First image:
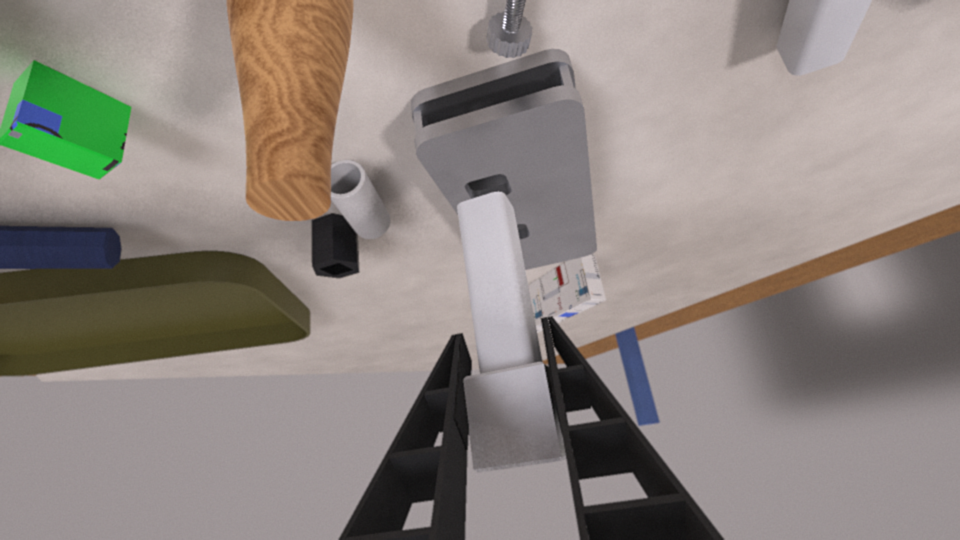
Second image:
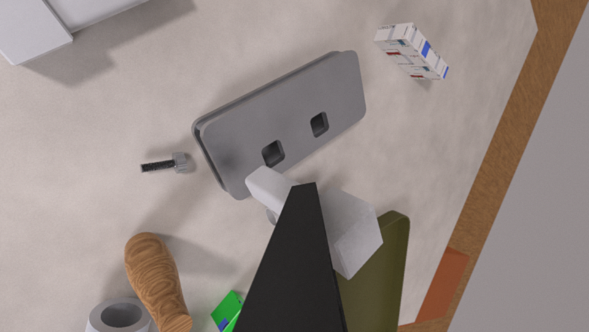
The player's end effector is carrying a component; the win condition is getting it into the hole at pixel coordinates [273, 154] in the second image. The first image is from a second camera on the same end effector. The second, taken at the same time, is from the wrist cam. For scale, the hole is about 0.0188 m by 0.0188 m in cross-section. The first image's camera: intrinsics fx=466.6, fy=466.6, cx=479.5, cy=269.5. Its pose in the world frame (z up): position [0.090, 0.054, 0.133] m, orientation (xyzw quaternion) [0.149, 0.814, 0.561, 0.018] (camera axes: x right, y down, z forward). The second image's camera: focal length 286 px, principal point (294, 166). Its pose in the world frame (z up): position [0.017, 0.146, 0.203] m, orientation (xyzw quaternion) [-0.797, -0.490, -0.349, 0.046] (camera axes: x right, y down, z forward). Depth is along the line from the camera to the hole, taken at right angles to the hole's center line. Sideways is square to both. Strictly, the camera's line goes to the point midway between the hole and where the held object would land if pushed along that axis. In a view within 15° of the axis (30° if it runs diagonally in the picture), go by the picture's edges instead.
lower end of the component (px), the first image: (485, 208)
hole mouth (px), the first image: (488, 188)
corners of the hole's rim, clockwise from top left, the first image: (462, 183), (504, 172), (513, 193), (474, 203)
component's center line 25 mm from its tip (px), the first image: (496, 270)
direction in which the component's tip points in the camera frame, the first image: [-0.14, -0.92, 0.37]
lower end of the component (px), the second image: (259, 181)
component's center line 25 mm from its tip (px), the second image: (281, 194)
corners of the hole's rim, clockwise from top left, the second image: (259, 149), (279, 138), (286, 158), (268, 170)
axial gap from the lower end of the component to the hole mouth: 25.3 mm
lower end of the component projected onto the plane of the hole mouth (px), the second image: (242, 170)
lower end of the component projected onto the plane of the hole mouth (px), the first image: (476, 151)
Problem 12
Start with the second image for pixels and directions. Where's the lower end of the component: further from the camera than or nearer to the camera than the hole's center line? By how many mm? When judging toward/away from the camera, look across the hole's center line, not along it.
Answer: 18.4 mm nearer
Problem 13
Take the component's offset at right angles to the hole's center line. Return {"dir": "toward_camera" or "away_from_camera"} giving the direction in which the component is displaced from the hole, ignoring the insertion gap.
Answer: {"dir": "toward_camera"}
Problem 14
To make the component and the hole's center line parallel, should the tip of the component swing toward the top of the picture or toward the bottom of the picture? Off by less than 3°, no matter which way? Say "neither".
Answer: neither
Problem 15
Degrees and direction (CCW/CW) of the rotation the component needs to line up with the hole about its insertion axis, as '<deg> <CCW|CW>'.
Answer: 4 CW
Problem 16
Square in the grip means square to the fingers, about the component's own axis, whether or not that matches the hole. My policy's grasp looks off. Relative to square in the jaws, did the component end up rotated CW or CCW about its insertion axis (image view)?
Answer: CCW
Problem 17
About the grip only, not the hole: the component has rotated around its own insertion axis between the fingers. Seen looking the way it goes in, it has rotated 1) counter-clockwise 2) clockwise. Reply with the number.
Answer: 1
